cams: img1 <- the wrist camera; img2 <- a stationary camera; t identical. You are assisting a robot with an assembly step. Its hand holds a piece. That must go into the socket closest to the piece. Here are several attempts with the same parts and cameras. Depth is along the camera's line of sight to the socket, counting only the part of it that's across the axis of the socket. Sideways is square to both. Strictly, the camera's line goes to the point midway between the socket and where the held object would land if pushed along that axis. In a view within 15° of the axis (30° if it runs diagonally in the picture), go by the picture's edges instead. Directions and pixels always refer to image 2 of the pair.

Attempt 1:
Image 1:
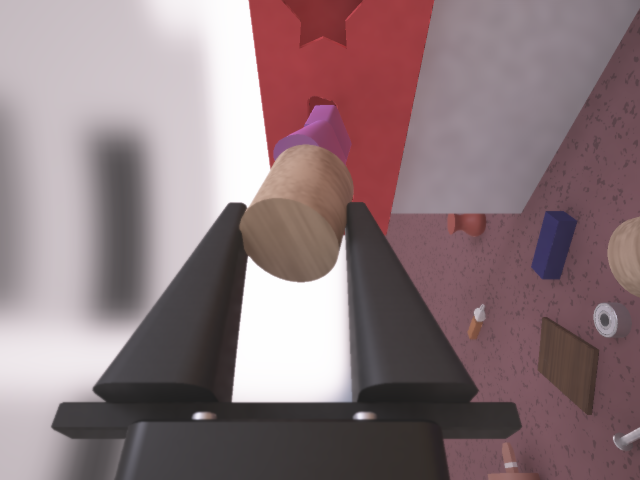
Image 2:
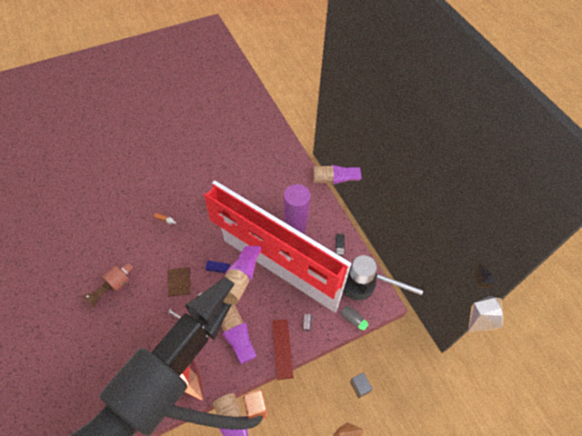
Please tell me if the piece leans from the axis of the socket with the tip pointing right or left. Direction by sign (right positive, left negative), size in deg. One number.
-9
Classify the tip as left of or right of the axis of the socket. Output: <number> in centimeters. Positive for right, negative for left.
0.93
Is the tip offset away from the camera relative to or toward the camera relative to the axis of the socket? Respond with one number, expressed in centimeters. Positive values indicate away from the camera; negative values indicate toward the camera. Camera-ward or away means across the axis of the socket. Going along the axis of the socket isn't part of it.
0.26
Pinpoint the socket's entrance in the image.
[255, 236]
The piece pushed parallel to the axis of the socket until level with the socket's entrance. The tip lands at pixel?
[260, 241]
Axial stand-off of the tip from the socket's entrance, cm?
1.41 cm

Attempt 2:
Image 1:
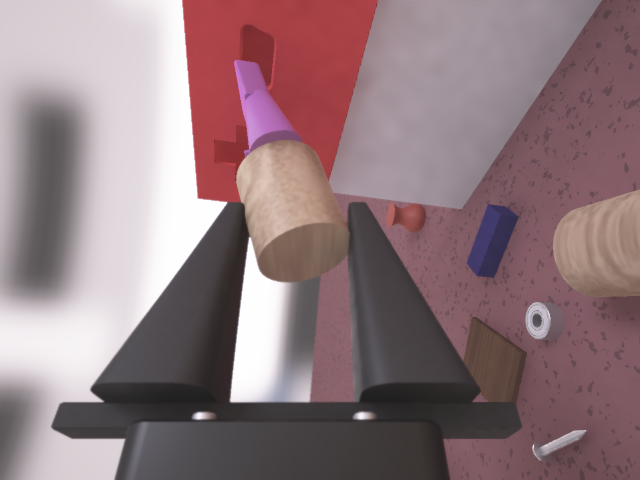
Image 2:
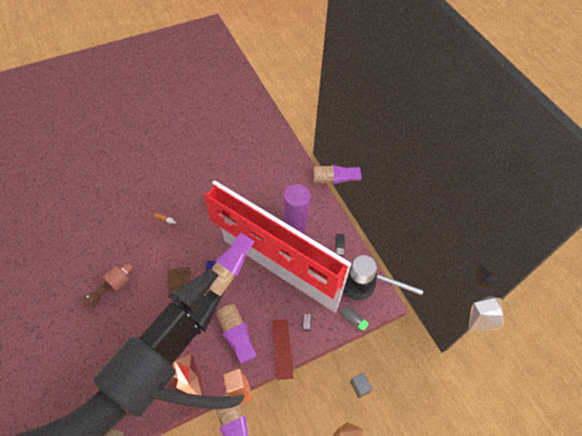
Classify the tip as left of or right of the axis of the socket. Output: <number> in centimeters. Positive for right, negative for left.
-0.61
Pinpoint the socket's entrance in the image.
[255, 236]
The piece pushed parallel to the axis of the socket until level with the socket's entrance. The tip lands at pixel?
[252, 233]
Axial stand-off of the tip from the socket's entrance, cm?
0.84 cm

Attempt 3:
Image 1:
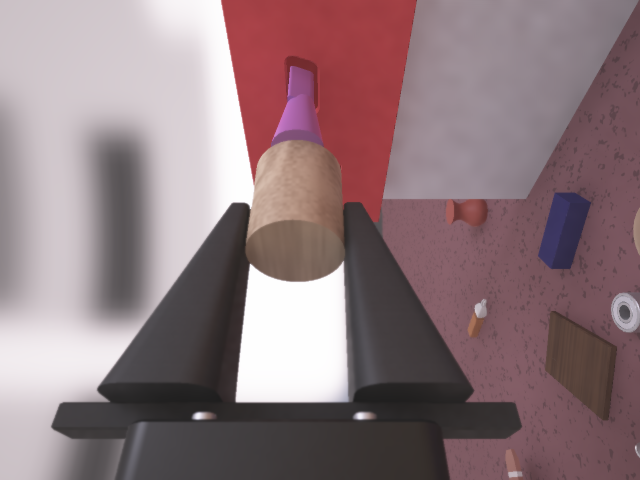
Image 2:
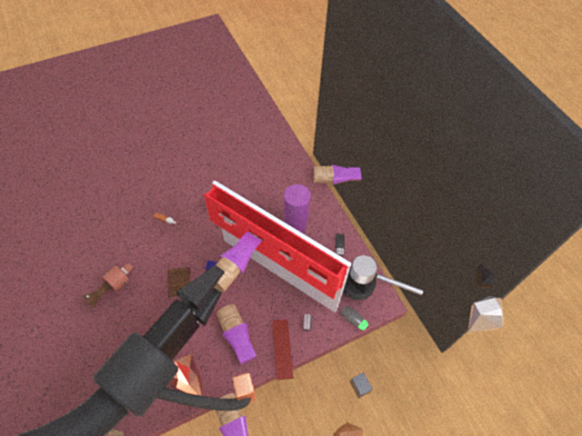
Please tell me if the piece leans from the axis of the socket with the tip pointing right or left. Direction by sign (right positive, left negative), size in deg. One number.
0
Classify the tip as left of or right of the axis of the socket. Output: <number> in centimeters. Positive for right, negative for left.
0.00
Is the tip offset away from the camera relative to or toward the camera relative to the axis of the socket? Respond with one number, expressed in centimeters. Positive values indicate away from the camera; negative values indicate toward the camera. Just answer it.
0.00
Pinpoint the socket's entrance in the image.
[255, 236]
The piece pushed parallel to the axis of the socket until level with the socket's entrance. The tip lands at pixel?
[255, 236]
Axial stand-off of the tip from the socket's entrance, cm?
0.25 cm

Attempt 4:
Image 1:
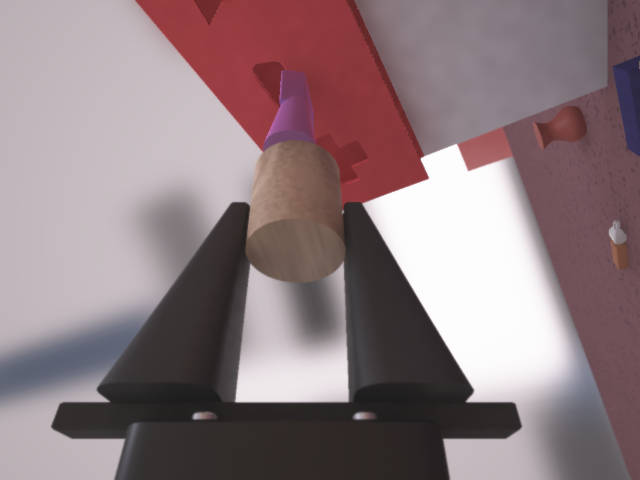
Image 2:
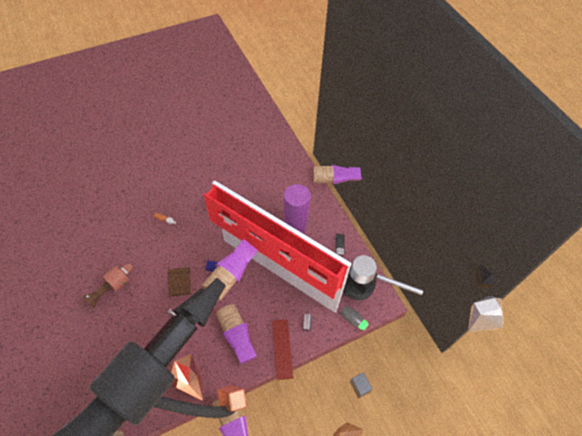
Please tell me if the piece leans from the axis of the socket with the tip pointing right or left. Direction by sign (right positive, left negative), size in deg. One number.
-1
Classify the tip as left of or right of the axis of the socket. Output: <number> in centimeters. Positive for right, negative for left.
0.30
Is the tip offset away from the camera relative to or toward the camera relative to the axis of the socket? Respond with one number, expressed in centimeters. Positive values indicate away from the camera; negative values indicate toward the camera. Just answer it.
0.95
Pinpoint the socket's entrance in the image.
[255, 236]
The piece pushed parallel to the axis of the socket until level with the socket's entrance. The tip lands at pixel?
[255, 239]
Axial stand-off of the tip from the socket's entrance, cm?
1.20 cm

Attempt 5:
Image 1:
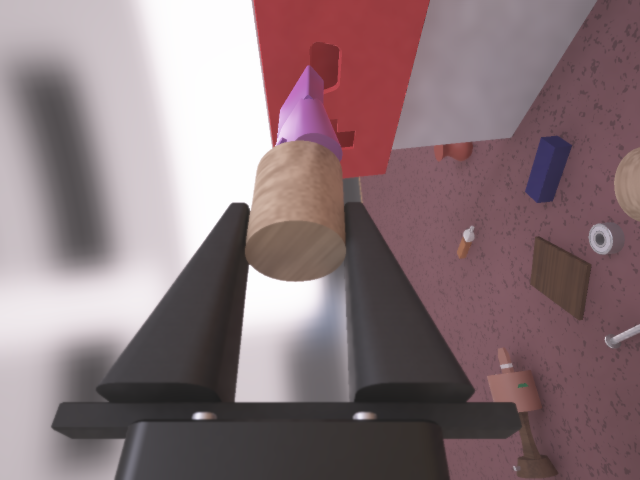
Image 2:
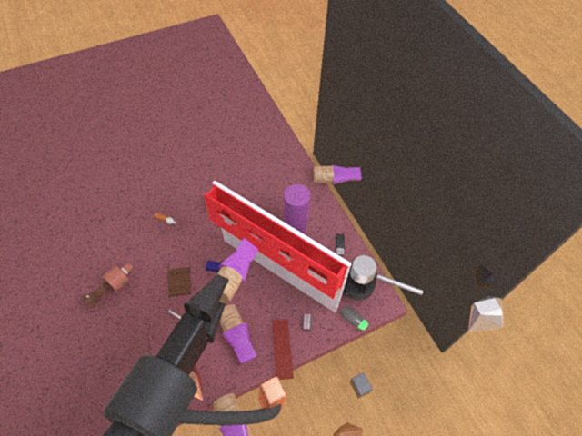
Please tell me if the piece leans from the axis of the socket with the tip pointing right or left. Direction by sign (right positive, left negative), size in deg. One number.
-7
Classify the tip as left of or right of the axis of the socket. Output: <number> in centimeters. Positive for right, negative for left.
0.17
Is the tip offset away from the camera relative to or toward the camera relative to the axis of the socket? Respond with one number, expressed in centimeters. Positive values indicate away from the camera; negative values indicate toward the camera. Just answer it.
-1.45
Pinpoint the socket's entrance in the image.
[255, 236]
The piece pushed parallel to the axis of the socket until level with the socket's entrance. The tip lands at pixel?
[258, 234]
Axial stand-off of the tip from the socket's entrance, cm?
2.05 cm
